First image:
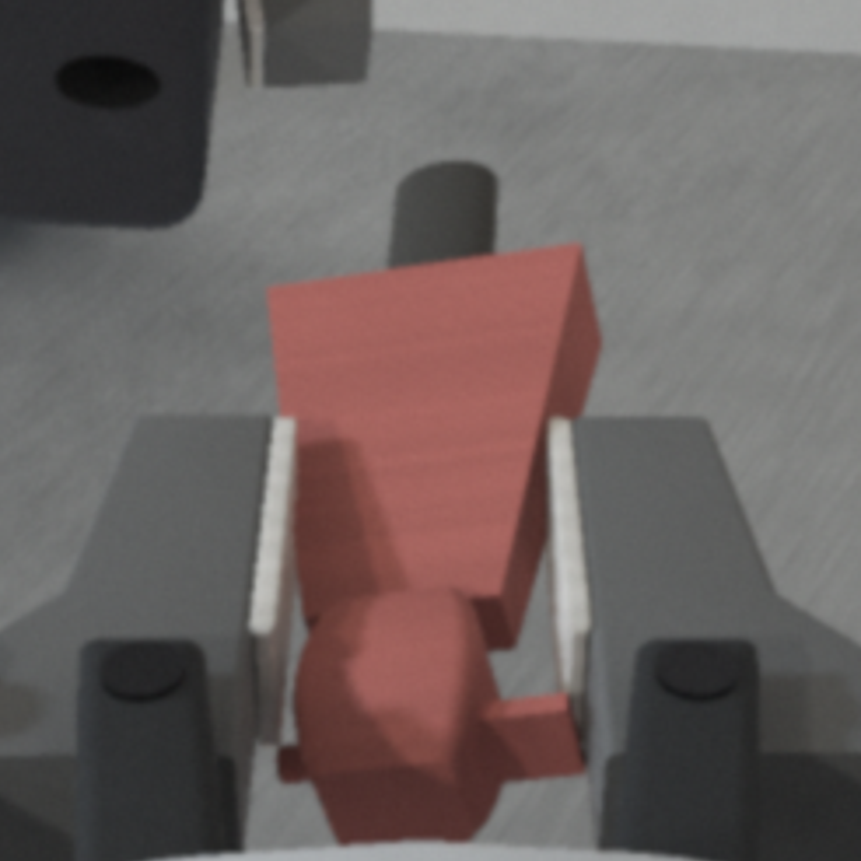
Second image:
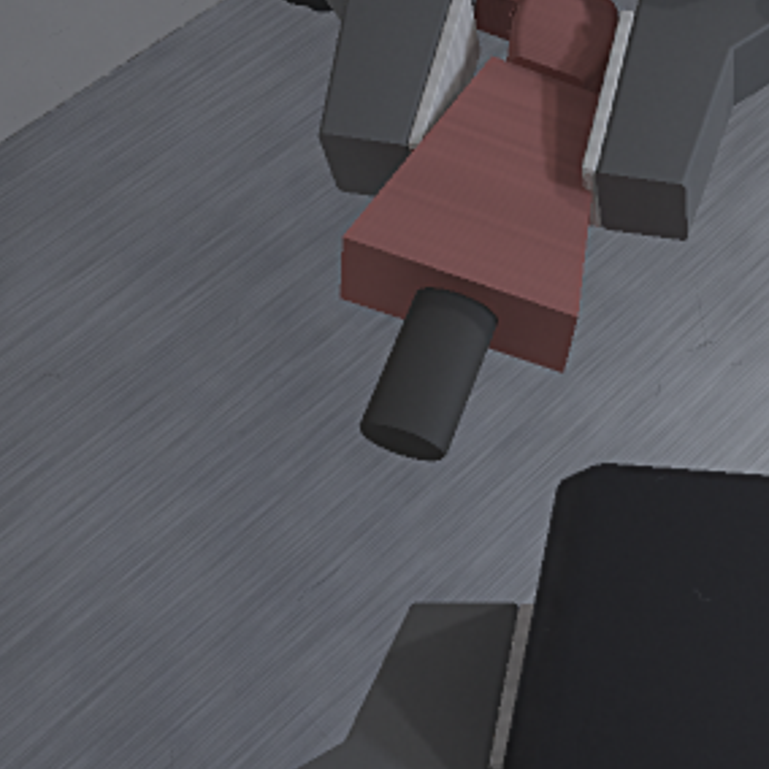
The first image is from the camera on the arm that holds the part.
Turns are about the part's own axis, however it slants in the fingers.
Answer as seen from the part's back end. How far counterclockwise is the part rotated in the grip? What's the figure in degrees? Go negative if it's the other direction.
13
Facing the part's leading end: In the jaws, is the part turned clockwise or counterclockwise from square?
Clockwise
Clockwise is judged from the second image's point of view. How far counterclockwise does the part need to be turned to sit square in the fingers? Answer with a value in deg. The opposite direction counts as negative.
13
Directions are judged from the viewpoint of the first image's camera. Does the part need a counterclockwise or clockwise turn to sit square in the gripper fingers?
Clockwise
